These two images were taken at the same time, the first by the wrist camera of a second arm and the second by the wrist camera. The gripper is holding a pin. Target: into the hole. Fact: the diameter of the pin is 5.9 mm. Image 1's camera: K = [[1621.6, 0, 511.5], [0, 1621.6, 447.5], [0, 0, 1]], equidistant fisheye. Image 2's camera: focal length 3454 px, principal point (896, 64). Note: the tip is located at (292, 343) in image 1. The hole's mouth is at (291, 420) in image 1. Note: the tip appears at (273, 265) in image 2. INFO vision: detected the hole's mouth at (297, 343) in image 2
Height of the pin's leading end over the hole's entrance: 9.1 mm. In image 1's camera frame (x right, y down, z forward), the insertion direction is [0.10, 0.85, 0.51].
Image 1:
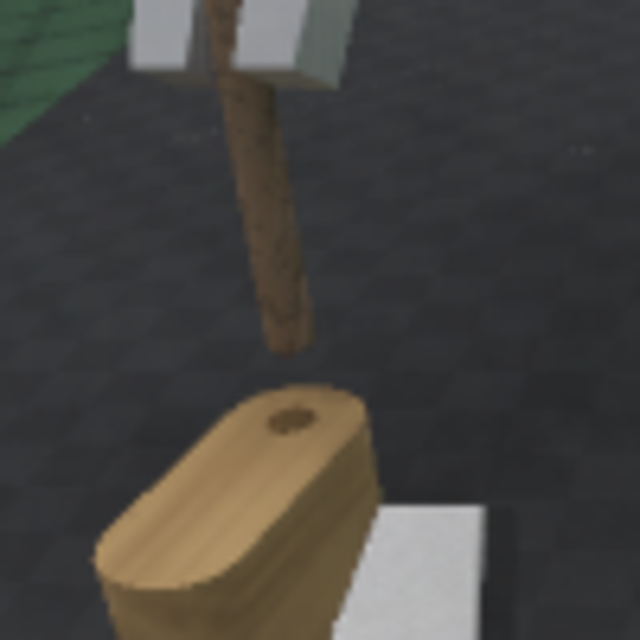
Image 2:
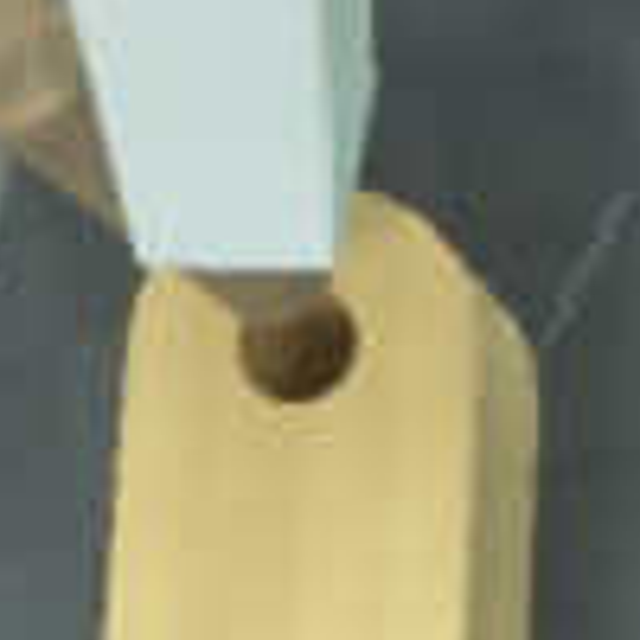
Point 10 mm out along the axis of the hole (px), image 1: (276, 346)
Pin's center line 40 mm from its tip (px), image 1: (233, 14)
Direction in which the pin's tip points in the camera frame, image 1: [0.10, 0.85, 0.51]
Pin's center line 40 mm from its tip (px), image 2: (43, 73)
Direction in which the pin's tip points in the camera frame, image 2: [0.04, 0.23, 0.97]
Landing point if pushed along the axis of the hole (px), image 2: (311, 297)
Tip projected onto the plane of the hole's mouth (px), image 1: (304, 411)
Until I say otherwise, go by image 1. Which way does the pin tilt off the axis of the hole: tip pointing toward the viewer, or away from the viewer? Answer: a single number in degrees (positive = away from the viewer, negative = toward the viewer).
0
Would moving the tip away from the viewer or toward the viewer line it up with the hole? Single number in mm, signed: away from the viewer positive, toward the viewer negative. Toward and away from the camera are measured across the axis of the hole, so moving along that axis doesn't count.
-2
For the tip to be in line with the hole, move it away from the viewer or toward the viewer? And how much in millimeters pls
Toward, 2 mm
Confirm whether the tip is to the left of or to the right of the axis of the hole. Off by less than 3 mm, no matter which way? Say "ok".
ok
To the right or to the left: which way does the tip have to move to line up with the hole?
Left
